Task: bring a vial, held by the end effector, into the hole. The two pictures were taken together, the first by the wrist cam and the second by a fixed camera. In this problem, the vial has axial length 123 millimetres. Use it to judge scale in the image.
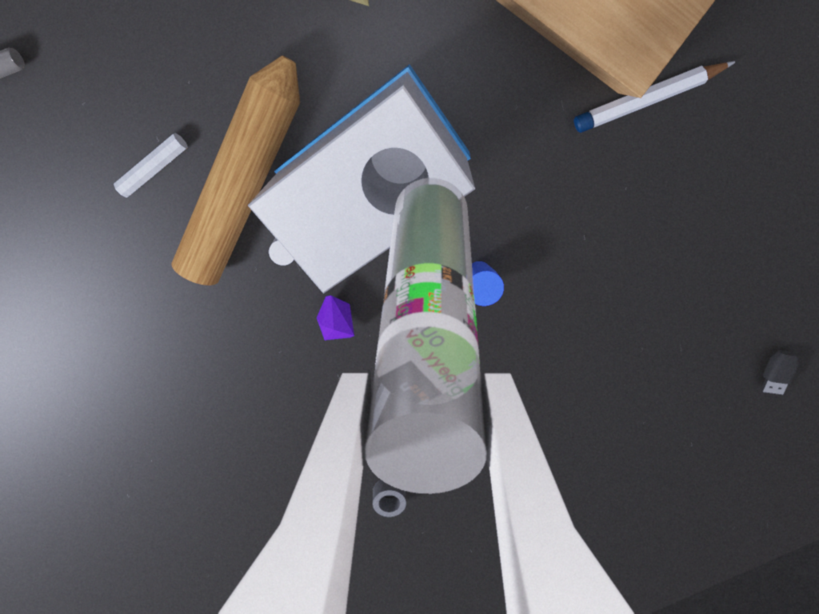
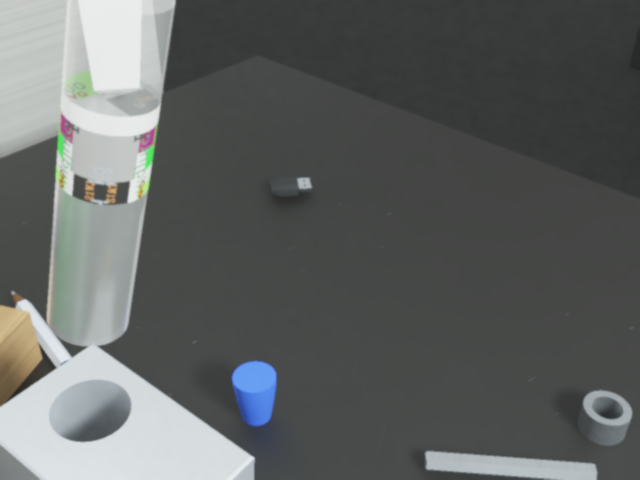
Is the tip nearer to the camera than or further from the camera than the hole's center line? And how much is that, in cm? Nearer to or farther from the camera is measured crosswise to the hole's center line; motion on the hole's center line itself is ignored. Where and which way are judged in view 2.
1.53 cm further
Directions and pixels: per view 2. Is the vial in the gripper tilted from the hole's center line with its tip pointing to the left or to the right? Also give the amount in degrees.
11 degrees left
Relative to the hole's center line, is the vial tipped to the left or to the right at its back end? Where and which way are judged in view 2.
right
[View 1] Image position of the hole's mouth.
[395, 182]
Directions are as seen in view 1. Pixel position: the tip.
[431, 210]
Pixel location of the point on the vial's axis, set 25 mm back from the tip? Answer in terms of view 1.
[430, 242]
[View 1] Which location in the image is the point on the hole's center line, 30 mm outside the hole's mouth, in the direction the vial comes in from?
[391, 201]
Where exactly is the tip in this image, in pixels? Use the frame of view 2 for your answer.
[88, 320]
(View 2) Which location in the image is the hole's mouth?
[90, 409]
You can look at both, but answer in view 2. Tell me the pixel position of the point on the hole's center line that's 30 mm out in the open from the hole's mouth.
[80, 352]
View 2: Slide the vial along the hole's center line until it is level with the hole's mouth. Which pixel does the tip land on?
[97, 377]
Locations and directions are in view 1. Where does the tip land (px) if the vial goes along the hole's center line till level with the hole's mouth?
[430, 190]
